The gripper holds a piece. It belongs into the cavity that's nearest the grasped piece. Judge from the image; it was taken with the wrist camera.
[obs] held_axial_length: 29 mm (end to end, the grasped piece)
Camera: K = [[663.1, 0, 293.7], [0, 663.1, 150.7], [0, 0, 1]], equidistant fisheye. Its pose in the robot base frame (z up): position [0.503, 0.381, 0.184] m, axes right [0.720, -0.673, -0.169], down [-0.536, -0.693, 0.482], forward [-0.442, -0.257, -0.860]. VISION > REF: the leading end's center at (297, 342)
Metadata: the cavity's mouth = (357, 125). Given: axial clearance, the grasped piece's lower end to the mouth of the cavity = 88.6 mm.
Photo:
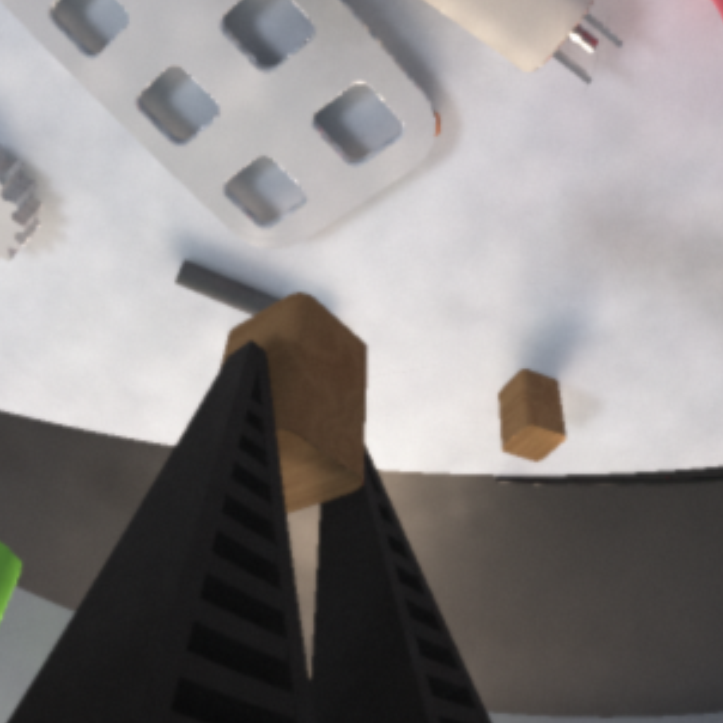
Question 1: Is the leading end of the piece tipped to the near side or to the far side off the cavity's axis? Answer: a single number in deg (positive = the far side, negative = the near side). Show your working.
If it were straight, the piece would be seen about 47° from end-on
It's seen about 47° from end-on
Its back end leans 47 - 47 = 0°
Answer: 0

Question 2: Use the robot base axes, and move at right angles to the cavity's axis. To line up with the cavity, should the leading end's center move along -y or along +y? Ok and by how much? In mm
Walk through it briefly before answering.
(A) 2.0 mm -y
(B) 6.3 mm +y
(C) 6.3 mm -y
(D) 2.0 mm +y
Move right ≈ 3.0 mm, along [0.63, -0.78, 0.00]
Move to the far side ≈ -0.6 mm, along [-0.78, -0.63, 0.00]
y: 3.0 × -0.78 + -0.6 × -0.63 = -2.0 mm
Answer: A

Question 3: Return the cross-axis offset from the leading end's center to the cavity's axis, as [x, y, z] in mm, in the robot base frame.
[2.3, -2.0, 0.0]

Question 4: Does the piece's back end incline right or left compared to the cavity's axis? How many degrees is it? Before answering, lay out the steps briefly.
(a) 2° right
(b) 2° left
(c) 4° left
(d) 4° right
Leading end at (297, 342)
20 mm back along its center line: (285, 430)
If it were straight, that would be at (277, 428)
The difference has a component of 8.3 px right
At about 6.2 px/mm, that's 8.3 / 6.2 = 1.3 mm
Its back end leans asin(1.3 / 20) = 4° that way, so its leading end points left
Answer: d

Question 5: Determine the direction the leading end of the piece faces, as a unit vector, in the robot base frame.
[-0.04, 0.05, -1.00]

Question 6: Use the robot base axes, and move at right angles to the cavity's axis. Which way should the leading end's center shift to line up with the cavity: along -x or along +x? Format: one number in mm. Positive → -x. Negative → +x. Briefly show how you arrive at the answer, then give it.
Move right ≈ 3.0 mm, along [0.63, -0.78, 0.00]
Move to the far side ≈ -0.6 mm, along [-0.78, -0.63, 0.00]
x: 3.0 × 0.63 + -0.6 × -0.78 = 2.4 mm
Answer: -2.4

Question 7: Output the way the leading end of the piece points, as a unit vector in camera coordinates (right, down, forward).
[0.10, -0.49, 0.86]

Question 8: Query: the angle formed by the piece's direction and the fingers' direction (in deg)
11°

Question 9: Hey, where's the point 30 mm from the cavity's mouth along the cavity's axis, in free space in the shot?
(347, 178)

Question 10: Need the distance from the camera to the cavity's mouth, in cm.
19.4 cm

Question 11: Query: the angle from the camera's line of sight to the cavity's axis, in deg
27°

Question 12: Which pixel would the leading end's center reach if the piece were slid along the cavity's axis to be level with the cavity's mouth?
(347, 124)

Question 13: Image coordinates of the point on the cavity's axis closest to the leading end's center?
(314, 344)

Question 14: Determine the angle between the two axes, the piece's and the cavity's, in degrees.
4°
